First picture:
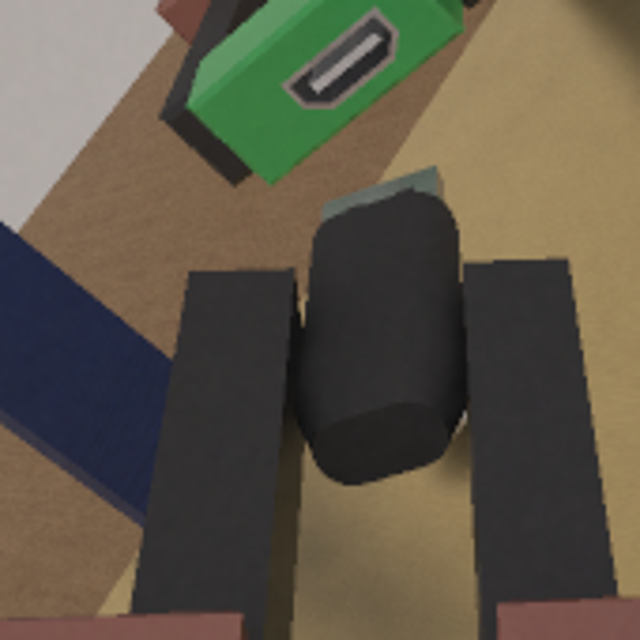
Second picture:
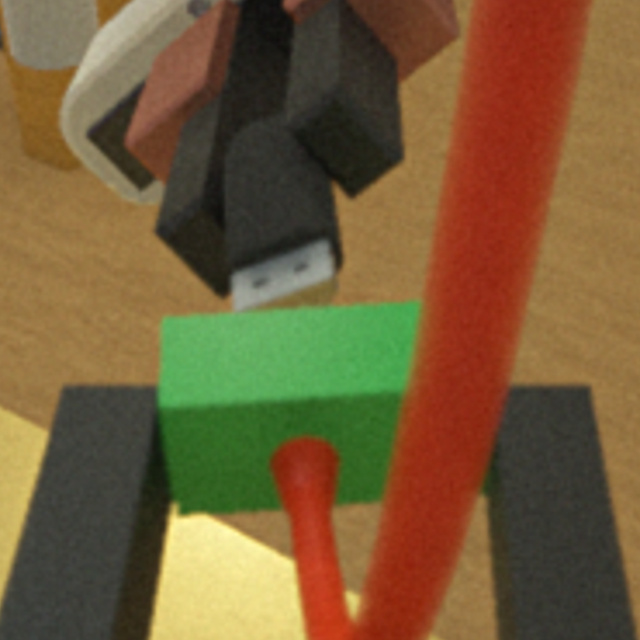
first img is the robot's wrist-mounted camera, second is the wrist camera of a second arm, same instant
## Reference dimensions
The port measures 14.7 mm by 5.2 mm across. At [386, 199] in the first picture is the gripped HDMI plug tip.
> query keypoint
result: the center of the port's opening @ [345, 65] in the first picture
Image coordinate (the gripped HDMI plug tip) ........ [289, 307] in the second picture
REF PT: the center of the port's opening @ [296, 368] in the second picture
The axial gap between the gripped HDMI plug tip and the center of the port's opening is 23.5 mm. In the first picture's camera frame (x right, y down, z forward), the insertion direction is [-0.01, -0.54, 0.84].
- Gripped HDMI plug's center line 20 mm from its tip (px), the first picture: [384, 292]
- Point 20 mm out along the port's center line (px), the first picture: [339, 135]
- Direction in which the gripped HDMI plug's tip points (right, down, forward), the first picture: [-0.01, -0.54, 0.84]
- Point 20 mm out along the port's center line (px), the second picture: [287, 269]
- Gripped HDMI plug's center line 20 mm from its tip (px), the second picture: [282, 224]
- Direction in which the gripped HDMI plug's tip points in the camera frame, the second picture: [0.11, 0.67, -0.74]
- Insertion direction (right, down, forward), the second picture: [0.11, 0.67, -0.74]
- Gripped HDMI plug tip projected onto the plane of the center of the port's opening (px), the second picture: [300, 423]
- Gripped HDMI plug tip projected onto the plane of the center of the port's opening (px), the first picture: [388, 111]
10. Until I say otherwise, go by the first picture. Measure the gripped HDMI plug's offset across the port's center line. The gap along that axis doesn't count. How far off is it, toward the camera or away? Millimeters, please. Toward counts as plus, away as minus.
-6.0 mm
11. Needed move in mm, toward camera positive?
6.0 mm
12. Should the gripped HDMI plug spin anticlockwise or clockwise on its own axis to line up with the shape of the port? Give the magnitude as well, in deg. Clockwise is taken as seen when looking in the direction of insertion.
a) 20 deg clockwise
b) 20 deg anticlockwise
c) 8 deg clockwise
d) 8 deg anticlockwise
b
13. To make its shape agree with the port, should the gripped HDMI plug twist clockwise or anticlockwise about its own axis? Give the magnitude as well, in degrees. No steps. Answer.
20 deg anticlockwise
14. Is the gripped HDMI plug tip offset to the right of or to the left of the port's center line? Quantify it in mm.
5.9 mm right
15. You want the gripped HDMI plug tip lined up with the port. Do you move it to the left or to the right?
Left
